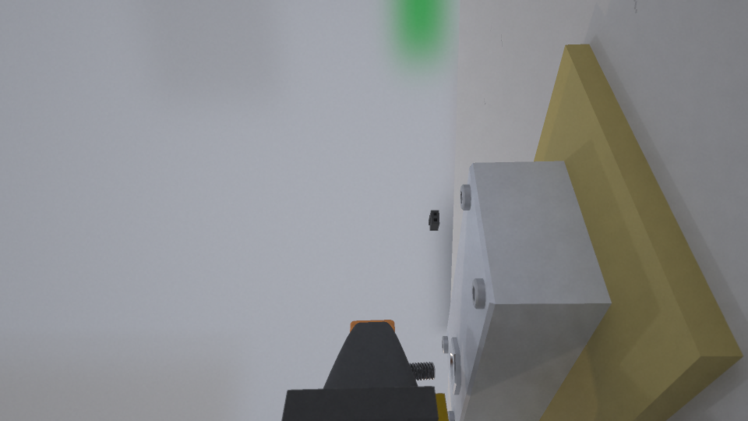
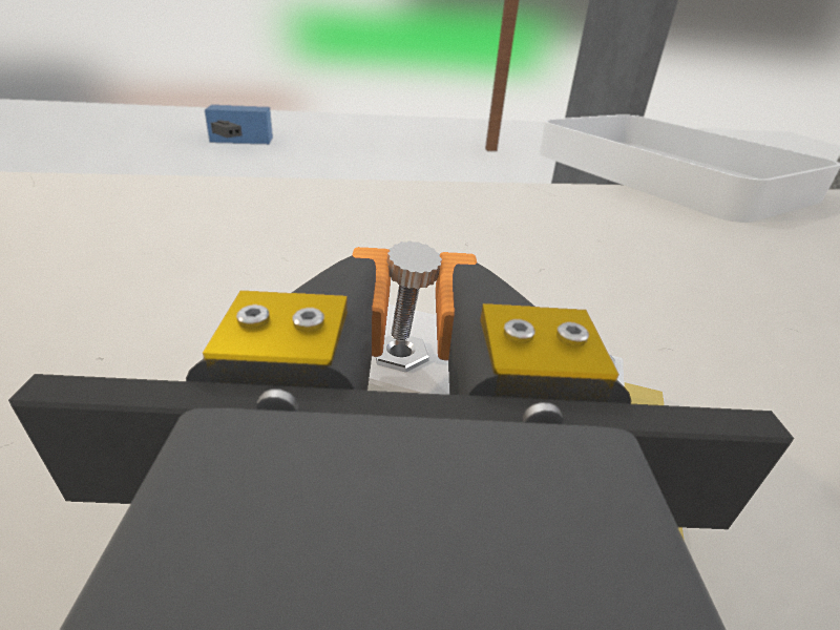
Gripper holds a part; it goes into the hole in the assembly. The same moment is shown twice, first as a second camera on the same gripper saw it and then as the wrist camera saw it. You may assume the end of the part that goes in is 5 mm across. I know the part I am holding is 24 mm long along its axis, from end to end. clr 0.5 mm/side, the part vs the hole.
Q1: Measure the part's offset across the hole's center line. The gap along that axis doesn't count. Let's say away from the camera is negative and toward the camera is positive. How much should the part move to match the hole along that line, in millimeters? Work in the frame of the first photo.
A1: -0.7 mm
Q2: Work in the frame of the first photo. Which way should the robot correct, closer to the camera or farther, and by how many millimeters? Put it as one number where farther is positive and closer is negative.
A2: +0.7 mm
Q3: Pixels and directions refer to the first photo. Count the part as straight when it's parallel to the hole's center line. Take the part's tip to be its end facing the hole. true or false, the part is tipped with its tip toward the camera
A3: false
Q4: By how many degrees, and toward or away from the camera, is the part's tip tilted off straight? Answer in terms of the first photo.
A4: 10 degrees, away from the camera.
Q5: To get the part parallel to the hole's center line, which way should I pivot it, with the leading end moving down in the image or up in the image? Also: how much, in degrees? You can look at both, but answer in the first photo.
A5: down, 3°
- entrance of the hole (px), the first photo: [451, 365]
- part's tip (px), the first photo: [433, 370]
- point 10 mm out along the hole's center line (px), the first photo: [416, 365]
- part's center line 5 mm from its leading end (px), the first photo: [415, 371]
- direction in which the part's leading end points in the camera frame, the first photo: [0.99, -0.01, 0.14]
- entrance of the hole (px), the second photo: [401, 348]
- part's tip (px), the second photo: [400, 334]
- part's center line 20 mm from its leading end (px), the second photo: [412, 271]
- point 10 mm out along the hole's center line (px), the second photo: [402, 316]
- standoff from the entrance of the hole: 0.53 cm
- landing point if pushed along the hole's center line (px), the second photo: [399, 351]
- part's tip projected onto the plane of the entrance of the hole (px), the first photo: [452, 370]
